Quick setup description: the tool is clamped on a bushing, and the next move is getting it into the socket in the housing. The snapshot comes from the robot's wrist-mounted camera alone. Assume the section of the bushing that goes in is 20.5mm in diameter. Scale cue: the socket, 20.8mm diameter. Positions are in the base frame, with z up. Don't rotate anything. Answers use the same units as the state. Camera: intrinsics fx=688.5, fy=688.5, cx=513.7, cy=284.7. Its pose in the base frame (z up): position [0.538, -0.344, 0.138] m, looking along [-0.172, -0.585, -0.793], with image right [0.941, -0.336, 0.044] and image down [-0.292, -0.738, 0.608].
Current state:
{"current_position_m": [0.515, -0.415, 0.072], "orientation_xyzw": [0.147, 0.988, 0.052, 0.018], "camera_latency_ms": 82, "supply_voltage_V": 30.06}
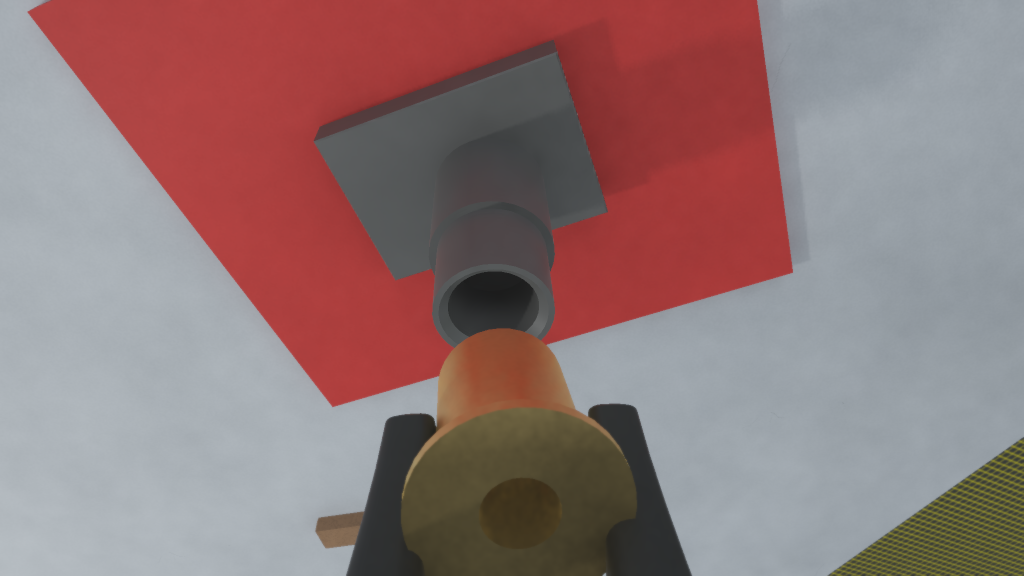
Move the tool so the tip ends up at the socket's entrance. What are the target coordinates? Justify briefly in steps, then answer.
Now at [0.515, -0.415, 0.072]
Move by [-0.007, -0.017, -0.040]
x: 0.515 - 0.007 = 0.508
y: -0.415 - 0.017 = -0.432
z: 0.072 - 0.040 = 0.032
Final answer: [0.508, -0.432, 0.032]
